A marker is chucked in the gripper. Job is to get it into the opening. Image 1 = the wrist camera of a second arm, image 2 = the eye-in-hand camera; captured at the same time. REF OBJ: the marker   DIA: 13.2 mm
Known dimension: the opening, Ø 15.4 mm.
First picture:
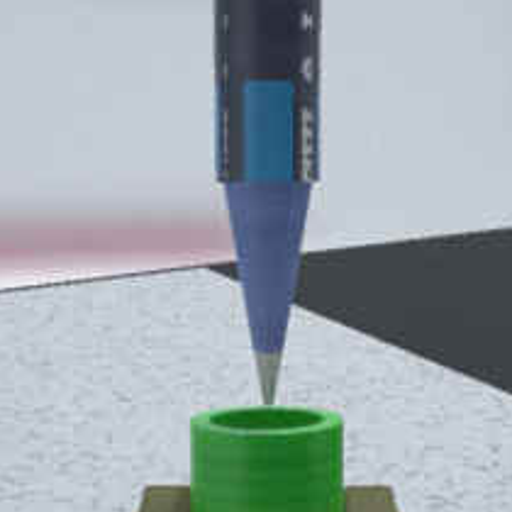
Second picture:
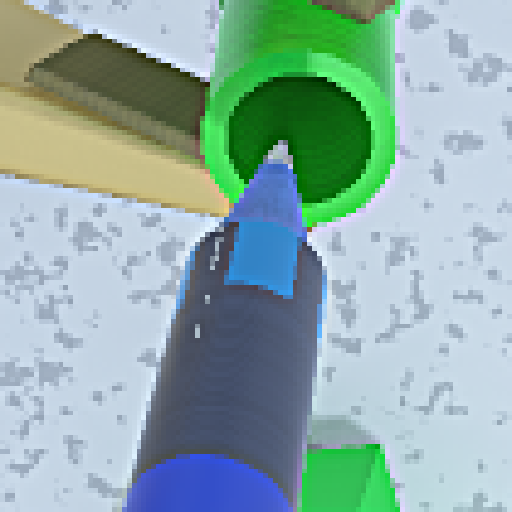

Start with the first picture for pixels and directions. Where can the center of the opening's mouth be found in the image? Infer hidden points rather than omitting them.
[266, 418]
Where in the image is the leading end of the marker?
[268, 404]
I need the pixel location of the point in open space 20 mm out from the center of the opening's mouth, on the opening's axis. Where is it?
[264, 267]
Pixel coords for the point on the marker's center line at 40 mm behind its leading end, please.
[267, 88]
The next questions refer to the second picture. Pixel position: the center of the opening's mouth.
[299, 140]
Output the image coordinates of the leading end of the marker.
[280, 148]
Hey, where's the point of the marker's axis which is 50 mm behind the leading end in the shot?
[230, 410]
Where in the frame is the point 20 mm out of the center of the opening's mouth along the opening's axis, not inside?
[292, 230]
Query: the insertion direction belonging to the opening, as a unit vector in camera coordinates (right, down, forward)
[0.07, -0.51, 0.86]
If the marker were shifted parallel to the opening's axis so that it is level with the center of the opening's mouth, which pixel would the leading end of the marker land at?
[281, 139]
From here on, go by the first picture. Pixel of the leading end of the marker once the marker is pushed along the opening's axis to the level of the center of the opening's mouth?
[268, 421]
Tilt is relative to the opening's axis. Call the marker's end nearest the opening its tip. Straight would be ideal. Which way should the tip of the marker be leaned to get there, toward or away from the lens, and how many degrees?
Toward the lens, 3°
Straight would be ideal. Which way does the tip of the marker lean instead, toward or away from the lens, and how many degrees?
Away from the lens, 3°
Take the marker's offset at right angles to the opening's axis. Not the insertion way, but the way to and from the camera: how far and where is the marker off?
1.8 mm too close to the camera
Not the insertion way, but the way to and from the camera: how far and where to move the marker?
1.8 mm farther from the camera
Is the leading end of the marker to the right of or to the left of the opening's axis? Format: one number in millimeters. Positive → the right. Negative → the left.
0.3
